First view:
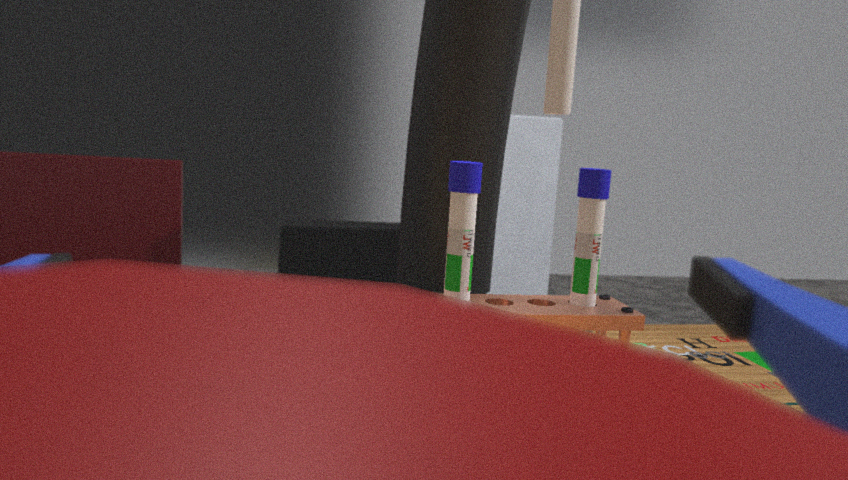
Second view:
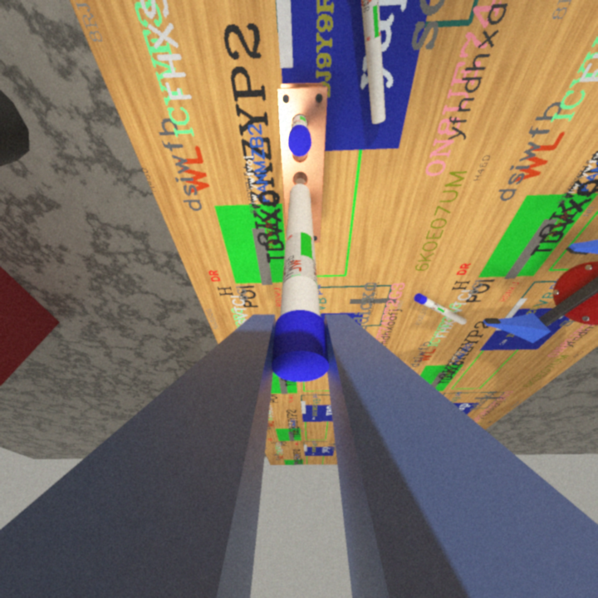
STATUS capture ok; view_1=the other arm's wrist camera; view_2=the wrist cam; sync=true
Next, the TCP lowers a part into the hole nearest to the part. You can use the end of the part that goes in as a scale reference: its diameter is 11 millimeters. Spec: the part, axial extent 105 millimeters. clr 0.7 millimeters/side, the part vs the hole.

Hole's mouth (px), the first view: (541, 302)
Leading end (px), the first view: (556, 113)
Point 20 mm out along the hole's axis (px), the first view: (545, 256)
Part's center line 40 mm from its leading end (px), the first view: (565, 14)
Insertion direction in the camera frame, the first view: [-0.06, 0.99, 0.15]
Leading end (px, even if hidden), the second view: (299, 193)
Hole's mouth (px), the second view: (299, 153)
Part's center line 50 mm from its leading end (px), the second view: (299, 242)
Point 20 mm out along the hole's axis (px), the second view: (299, 161)
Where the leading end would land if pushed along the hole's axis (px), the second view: (299, 154)
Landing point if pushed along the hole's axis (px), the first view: (539, 302)

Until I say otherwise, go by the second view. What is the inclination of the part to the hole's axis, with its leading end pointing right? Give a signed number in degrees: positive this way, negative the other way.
0

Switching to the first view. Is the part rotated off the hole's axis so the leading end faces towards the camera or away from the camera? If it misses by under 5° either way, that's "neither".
neither
